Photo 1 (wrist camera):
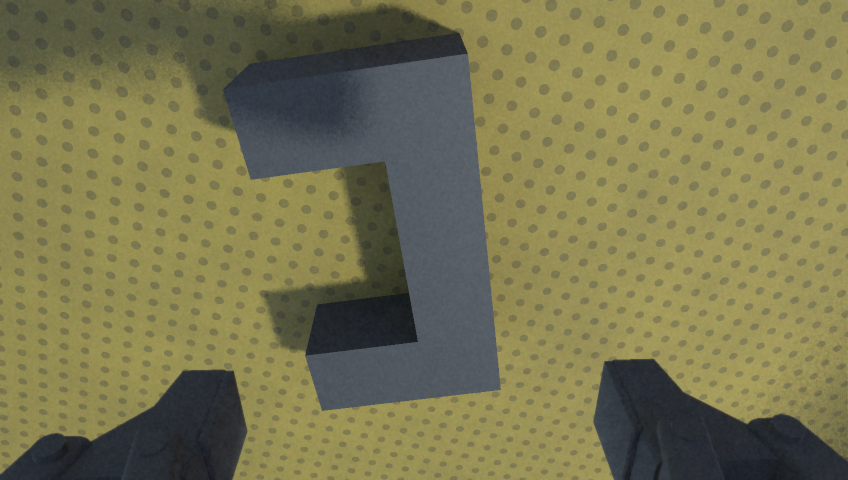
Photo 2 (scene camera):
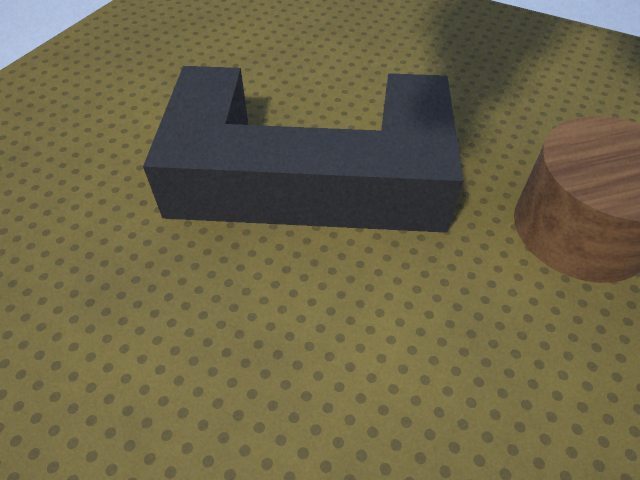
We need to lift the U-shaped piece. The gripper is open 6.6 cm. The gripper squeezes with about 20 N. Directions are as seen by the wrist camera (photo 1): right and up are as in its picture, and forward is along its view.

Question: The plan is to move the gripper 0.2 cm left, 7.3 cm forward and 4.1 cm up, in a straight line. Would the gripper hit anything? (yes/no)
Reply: no

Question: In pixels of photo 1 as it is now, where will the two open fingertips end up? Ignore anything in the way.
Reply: (309, 202) and (521, 198)

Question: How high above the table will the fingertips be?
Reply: 4.4 cm

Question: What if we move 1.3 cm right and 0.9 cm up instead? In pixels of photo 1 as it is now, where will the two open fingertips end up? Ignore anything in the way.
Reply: (309, 352) and (665, 344)

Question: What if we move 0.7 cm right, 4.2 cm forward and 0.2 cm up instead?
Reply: (318, 347) and (575, 341)
